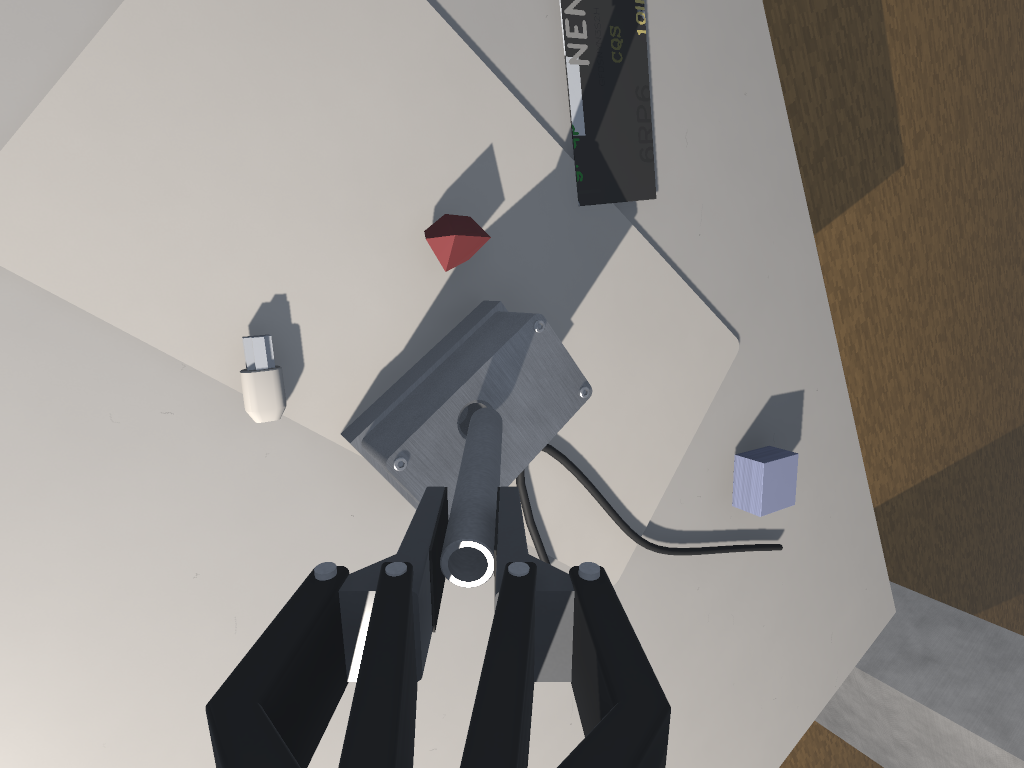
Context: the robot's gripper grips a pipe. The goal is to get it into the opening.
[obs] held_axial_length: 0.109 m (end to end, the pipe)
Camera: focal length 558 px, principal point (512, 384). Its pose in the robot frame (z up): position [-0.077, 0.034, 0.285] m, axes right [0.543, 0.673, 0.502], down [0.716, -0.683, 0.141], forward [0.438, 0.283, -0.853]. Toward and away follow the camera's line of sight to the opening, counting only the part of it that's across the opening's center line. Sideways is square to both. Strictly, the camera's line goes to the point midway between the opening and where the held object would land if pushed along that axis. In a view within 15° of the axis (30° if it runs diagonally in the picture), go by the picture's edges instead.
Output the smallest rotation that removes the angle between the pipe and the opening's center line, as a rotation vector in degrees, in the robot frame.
[-28, 14, 0]

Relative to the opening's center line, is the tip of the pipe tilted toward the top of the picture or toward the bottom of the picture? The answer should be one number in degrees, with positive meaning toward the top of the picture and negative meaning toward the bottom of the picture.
19

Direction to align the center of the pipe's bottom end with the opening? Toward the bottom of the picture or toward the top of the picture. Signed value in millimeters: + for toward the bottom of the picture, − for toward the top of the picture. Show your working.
Tip at (486, 423), opening at (476, 421)
Gap along the axis ≈ 7.3 mm
Pushed straight in, it lands at (479, 419)
Its miss has a component of 1.9 px toward the top of the picture
Scale that way ≈ 2.17 px/mm
Offset = 1.9 / 2.17 = 0.9 mm
=> 0.9

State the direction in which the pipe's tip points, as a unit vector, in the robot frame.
[0.23, 0.46, -0.86]

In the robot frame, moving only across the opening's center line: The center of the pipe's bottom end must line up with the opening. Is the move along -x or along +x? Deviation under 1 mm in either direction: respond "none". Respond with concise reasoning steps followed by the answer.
Move toward the bottom of the picture ≈ 0.9 mm, along [0.40, -0.92, 0.00]
Move to the far side ≈ -0.8 mm, along [0.92, 0.40, 0.00]
x: 0.9 × 0.4 + -0.8 × 0.92 = -0.4 mm
=> none

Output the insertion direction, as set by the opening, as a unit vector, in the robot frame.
[0.00, 0.00, -1.00]

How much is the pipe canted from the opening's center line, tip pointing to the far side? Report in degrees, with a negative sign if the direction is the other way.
24

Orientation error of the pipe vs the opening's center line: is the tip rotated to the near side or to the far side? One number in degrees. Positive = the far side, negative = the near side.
24
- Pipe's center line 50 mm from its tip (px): (480, 469)
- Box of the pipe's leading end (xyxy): [470, 407, 502, 438]
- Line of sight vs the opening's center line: 29°
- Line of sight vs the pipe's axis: 20°
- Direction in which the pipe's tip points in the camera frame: [0.00, -0.27, 0.96]
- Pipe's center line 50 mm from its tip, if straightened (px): (548, 449)
